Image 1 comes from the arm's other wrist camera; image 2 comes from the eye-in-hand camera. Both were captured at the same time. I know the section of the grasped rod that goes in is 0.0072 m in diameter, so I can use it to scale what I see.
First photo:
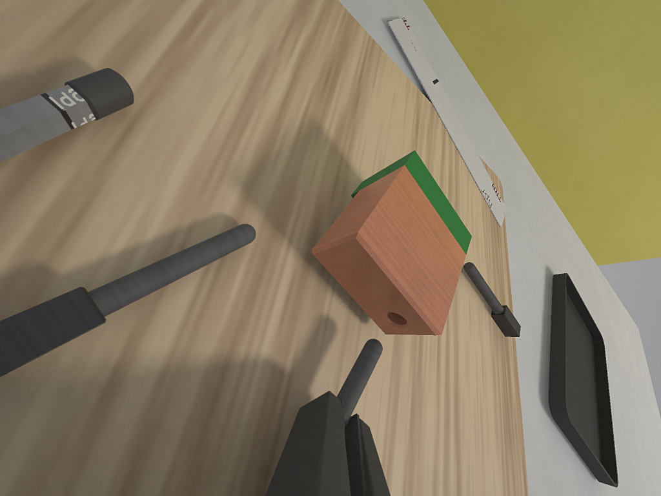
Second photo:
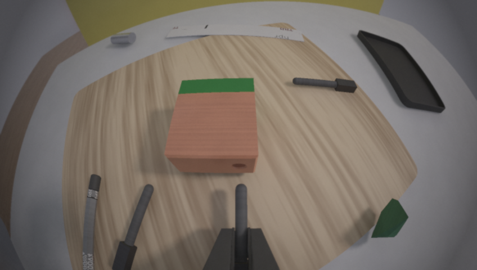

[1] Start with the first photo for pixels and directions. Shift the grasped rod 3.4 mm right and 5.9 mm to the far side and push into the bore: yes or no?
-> No. That move goes the wrong way. Swing the grasped rod's tail end 2° right and 3° to the near side, pivoting on its leading end. Move the grasped rod 3.4 mm right and 5.9 mm to the near side. Then push it straight in.
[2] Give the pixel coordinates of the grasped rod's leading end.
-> (377, 340)
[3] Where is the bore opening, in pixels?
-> (396, 320)
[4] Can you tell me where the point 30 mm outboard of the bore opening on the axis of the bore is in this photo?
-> (364, 391)
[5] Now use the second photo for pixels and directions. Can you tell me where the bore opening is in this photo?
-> (238, 166)
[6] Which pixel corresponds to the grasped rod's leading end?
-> (241, 183)
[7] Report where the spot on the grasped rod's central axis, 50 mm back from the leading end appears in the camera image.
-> (241, 264)
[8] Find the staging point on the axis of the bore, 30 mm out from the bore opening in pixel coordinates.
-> (238, 217)
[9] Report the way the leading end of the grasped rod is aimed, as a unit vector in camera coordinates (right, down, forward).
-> [0.00, -0.90, 0.44]
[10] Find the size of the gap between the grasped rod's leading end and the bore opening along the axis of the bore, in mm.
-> 8.9 mm
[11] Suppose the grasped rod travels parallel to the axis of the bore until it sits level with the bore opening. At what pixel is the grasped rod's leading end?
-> (241, 170)
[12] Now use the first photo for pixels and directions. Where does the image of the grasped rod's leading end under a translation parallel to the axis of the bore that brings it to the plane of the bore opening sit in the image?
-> (385, 322)
